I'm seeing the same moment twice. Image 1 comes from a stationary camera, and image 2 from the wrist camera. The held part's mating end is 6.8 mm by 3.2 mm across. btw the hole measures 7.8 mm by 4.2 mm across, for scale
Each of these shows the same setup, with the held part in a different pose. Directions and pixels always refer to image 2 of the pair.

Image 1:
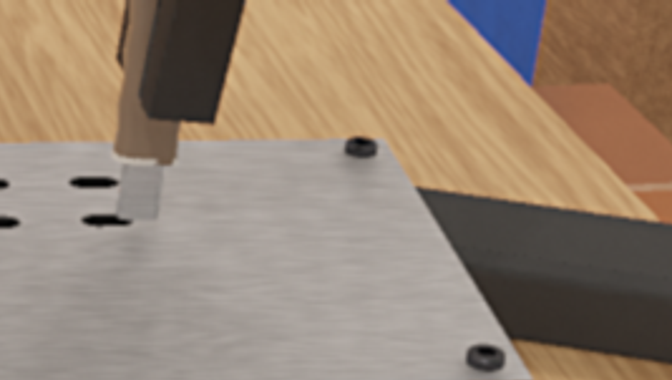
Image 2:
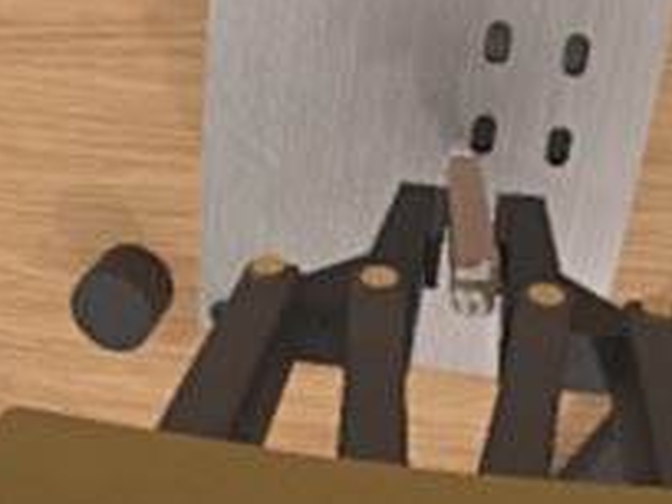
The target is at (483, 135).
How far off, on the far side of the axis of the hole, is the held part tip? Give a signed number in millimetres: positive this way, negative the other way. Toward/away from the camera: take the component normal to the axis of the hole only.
+3.9
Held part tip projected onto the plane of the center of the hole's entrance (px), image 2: (460, 152)

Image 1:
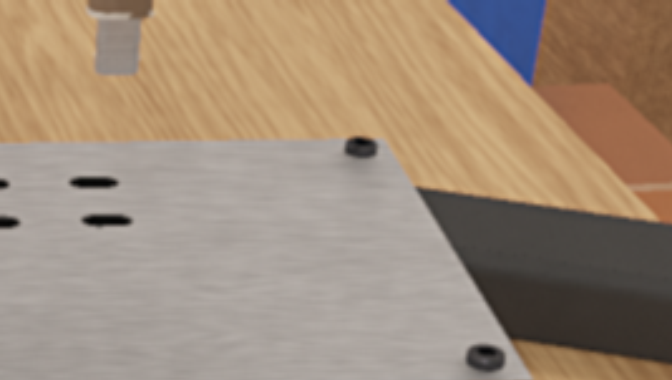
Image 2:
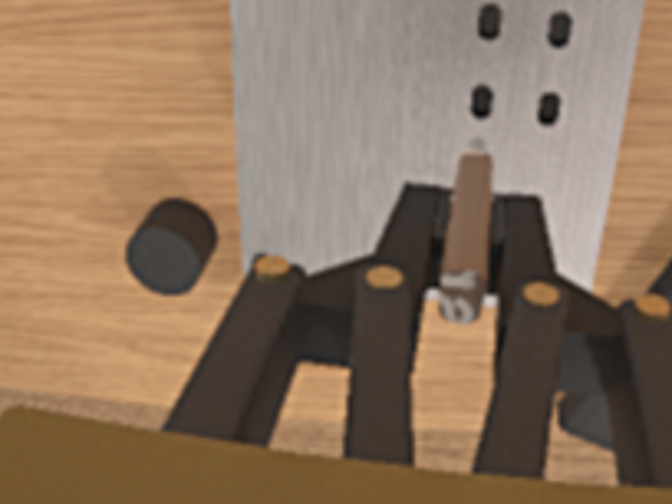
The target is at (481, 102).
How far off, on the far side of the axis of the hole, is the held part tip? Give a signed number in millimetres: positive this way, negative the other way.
0.0
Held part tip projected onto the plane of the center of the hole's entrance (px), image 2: (481, 102)

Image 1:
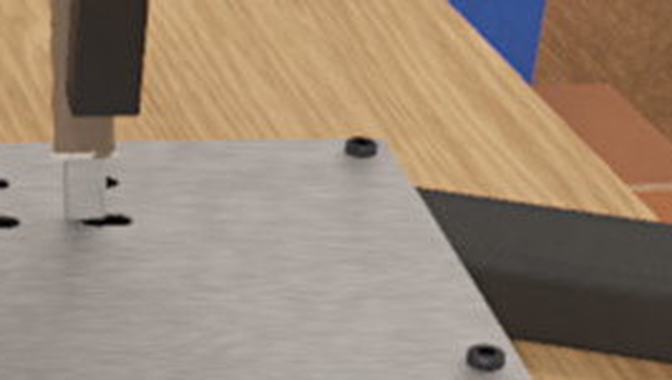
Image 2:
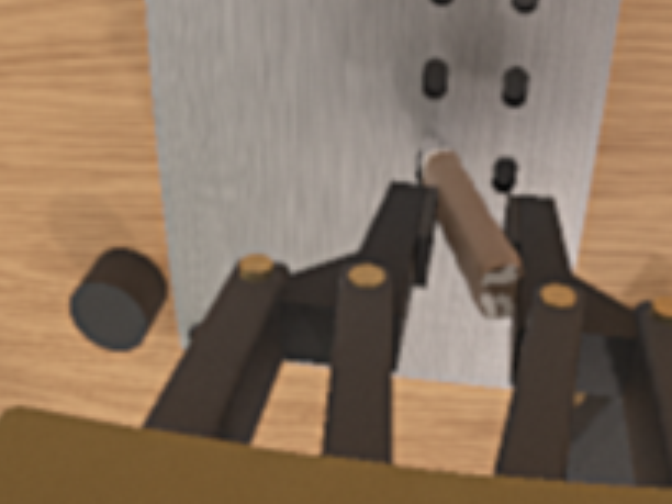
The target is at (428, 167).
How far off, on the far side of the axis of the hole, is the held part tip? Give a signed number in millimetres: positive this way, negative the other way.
-3.5
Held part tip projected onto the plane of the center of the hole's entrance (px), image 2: (429, 150)

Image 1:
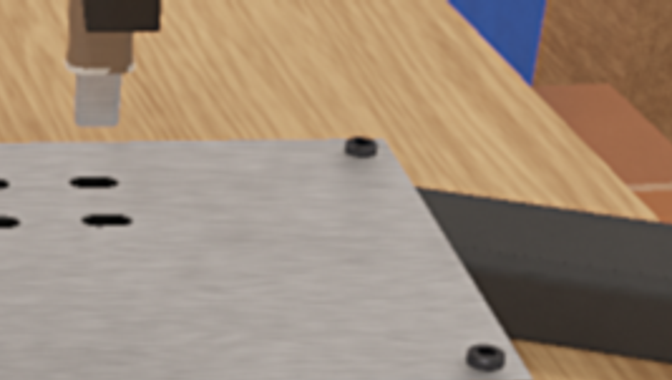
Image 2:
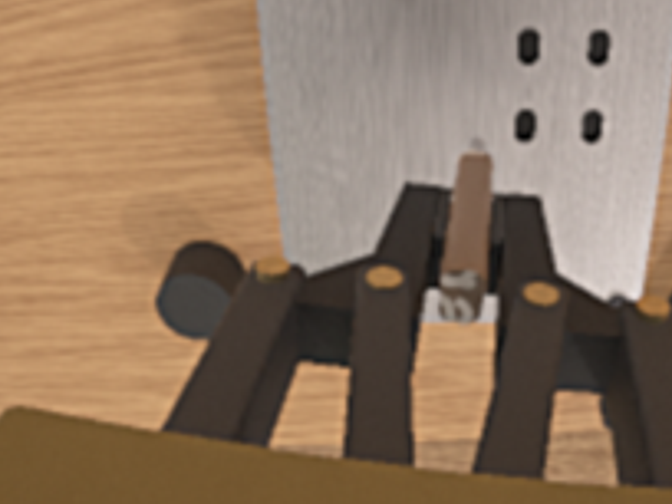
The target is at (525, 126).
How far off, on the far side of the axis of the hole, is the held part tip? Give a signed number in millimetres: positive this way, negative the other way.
-6.2
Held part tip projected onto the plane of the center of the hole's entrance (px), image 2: (473, 106)
